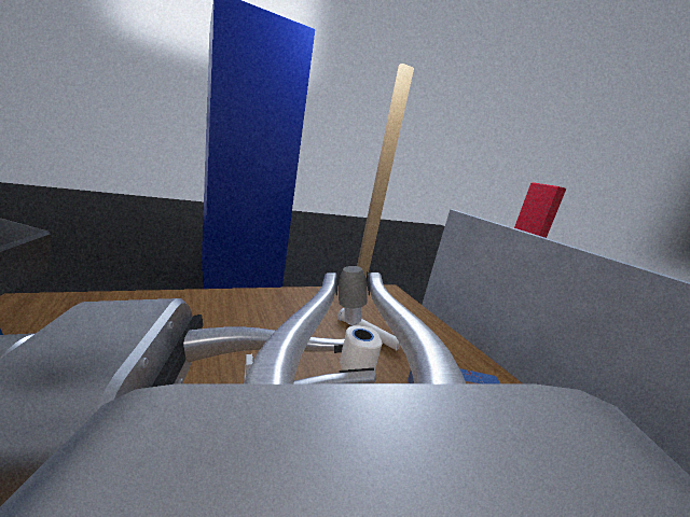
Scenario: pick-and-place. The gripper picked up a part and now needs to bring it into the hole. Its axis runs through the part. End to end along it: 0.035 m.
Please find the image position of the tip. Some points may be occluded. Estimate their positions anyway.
[353, 321]
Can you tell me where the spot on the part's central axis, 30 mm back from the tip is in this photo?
[352, 277]
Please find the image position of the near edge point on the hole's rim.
[362, 339]
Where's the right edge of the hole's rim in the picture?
[371, 336]
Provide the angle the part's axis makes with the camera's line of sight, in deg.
60°
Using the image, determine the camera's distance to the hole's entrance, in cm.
19.4 cm
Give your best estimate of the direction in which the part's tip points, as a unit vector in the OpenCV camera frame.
[0.02, 0.95, 0.32]
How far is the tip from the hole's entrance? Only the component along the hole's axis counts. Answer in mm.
6 mm
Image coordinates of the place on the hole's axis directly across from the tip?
[364, 326]
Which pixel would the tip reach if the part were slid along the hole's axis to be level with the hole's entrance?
[351, 329]
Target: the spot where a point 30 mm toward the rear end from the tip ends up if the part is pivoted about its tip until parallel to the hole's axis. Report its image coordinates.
[362, 278]
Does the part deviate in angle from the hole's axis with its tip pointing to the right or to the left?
right
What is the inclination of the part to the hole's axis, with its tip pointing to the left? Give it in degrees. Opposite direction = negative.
-11
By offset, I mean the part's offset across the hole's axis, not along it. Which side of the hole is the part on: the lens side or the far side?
the far side
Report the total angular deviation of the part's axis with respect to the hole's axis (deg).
11°
